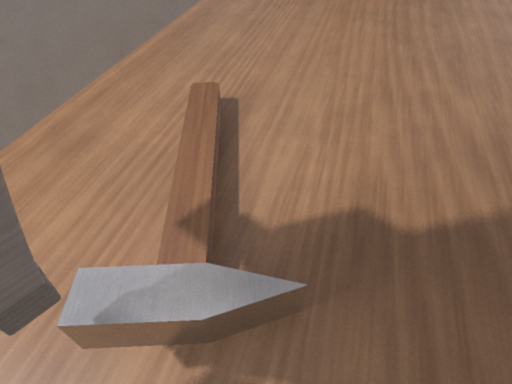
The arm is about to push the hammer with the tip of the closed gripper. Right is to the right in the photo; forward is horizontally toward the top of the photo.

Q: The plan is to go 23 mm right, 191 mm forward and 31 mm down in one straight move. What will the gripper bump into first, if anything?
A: Nothing
